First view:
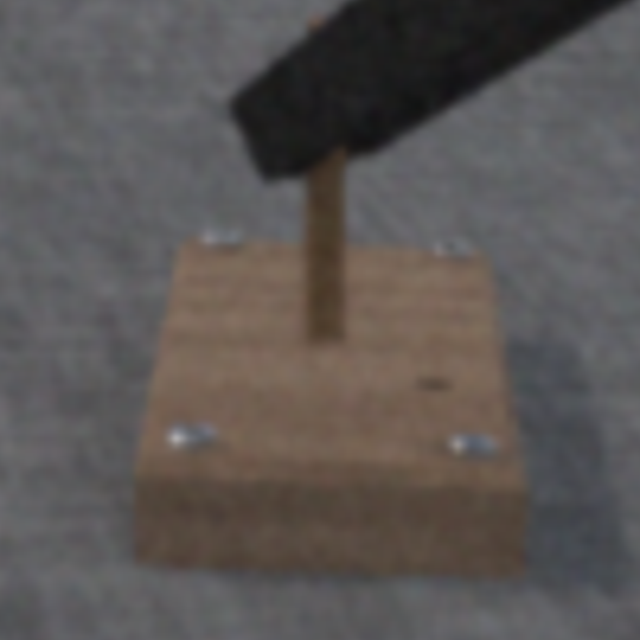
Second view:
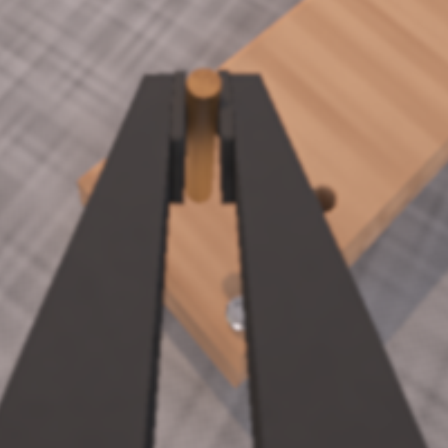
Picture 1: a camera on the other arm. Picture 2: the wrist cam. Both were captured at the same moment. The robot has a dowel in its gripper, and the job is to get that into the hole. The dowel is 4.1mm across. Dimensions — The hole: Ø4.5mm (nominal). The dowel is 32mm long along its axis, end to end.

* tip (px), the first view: (323, 337)
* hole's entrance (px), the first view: (432, 384)
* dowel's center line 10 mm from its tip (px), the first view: (324, 241)
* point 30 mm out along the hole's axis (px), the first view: (444, 109)
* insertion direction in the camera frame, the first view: [-0.07, 0.90, 0.43]
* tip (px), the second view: (199, 190)
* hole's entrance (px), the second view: (324, 198)
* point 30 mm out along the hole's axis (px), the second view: (357, 110)
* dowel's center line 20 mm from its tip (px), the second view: (201, 128)
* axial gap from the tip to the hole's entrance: 10.3 mm
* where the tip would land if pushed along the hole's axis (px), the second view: (196, 216)
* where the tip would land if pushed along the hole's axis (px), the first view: (321, 433)
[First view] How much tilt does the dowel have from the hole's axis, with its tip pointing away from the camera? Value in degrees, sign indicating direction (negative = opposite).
0.4
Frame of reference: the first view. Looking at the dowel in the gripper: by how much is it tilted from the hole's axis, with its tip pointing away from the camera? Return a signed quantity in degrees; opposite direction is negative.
0.4
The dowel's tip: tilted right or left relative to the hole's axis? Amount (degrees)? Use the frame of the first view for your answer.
0.9 degrees right
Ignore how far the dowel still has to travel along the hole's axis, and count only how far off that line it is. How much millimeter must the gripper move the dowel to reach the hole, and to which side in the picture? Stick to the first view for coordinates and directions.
11.6 mm to the right
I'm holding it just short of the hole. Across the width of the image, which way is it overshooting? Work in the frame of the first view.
To the left.
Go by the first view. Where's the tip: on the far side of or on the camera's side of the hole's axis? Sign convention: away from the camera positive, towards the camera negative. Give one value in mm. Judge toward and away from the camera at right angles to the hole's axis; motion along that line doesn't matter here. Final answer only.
-18.0
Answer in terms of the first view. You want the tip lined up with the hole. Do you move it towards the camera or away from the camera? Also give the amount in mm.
18.0 mm away
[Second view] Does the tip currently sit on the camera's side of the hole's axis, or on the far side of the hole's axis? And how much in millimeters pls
8.9 mm to the camera's side
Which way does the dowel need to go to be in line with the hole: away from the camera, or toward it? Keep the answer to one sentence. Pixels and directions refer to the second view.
It needs to go away from the camera.
